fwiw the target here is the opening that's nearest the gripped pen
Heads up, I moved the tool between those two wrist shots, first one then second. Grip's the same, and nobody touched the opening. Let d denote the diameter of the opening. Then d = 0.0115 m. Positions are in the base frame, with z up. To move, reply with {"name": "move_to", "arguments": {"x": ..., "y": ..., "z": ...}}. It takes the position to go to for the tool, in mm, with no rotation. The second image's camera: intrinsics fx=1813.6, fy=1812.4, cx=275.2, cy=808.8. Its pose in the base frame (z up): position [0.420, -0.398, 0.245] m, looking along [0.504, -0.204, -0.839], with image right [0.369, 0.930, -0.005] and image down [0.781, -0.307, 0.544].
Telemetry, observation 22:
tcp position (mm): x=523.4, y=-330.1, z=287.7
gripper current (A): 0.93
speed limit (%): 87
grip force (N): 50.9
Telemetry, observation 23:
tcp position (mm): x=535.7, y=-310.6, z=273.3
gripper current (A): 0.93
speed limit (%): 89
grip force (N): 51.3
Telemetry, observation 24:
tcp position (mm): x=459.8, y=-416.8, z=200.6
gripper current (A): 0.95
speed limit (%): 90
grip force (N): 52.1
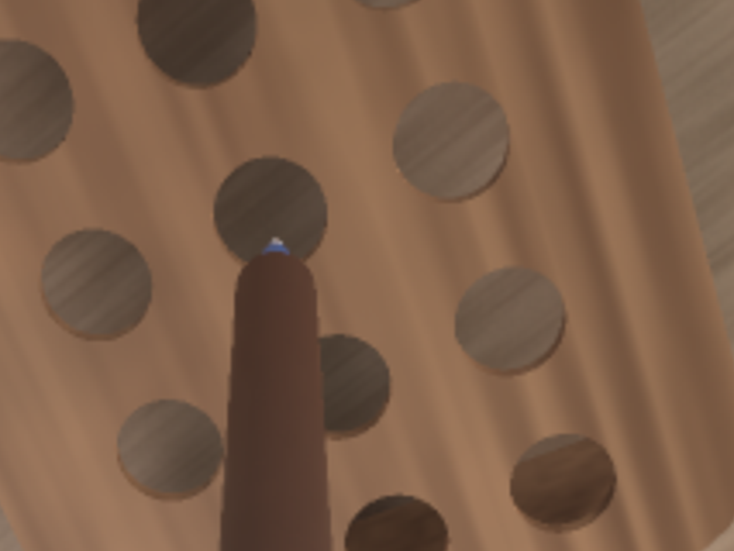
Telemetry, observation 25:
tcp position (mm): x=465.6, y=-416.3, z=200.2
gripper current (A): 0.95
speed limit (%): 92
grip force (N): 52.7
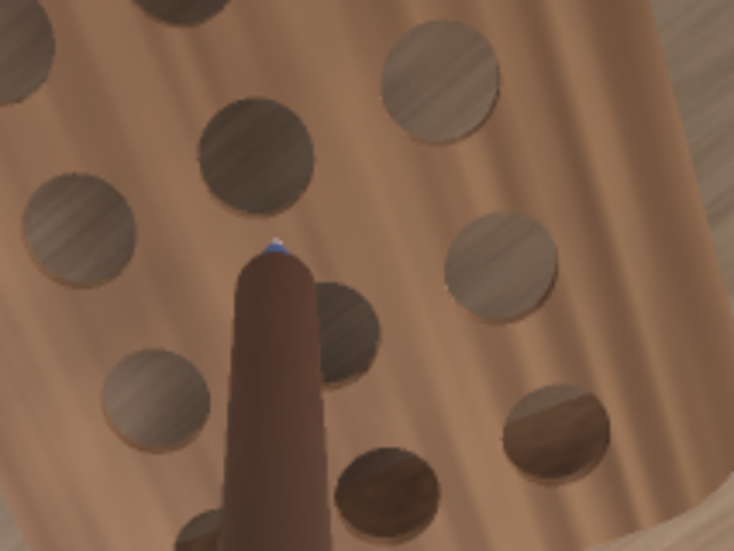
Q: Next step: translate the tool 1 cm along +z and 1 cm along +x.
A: {"name": "move_to", "arguments": {"x": 475.6, "y": -416.3, "z": 210.2}}
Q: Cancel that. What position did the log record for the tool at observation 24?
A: x=459.8, y=-416.8, z=200.6
